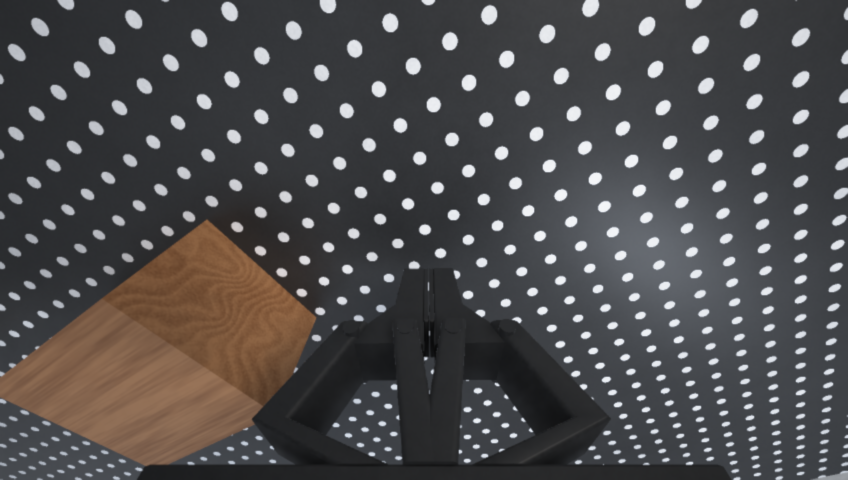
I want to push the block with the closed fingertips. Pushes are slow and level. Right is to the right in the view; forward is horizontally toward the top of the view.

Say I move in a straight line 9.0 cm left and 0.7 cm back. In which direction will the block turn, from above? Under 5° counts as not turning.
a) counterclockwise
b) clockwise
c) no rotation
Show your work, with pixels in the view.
The push goes from (428, 287) to (190, 302).
In the view, it goes mostly left.
The center of mass is at (180, 347). Projected to the push's height, it's at (192, 332).
The push's line passes above the center of mass.
Pushing left, above the center of mass, turns it counterclockwise.
Answer: a
